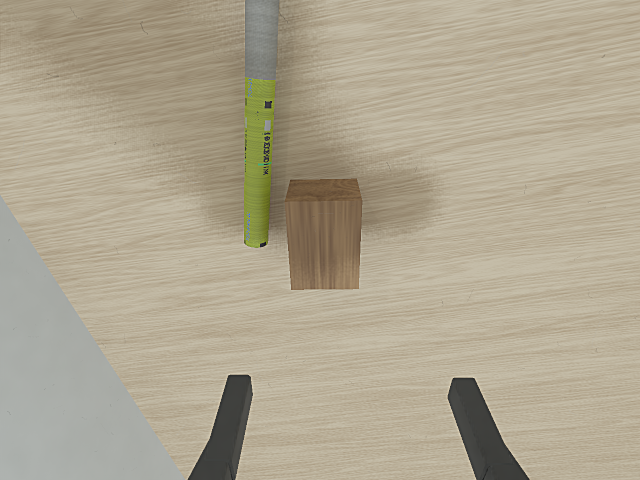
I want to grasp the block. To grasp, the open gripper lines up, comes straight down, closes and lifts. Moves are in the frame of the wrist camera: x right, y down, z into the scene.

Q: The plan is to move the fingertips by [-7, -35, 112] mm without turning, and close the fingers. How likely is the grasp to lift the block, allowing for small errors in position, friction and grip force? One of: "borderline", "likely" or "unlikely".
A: likely

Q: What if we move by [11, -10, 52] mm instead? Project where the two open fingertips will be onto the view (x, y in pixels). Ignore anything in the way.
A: [295, 319] and [431, 321]

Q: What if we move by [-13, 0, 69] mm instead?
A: [252, 331] and [376, 332]

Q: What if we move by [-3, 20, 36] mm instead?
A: [262, 395] and [412, 397]

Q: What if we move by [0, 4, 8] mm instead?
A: [256, 386] and [441, 389]

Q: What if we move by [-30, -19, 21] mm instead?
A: [185, 314] and [352, 315]

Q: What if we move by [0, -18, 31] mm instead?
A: [266, 311] and [422, 312]

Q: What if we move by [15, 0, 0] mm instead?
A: [297, 384] and [495, 387]

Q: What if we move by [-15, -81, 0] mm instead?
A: [208, 144] and [405, 146]
